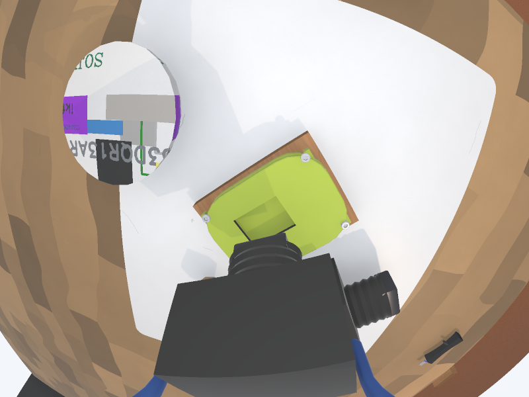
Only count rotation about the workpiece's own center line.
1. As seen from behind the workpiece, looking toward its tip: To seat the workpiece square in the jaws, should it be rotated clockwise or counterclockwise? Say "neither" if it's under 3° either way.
Clockwise
